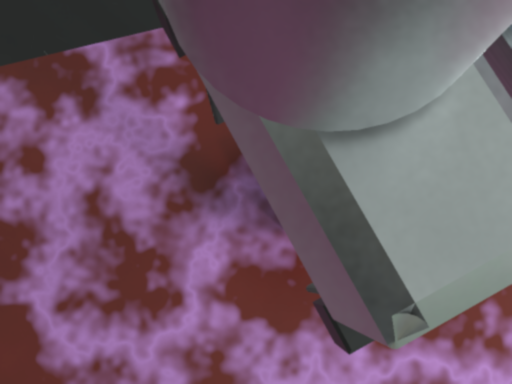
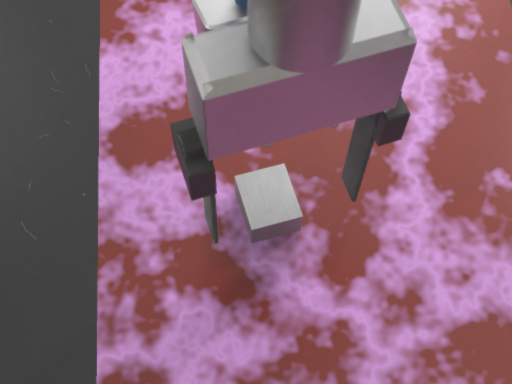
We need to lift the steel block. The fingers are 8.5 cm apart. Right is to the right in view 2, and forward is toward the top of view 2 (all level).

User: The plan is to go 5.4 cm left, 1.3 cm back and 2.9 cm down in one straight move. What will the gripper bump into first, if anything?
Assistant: The steel block
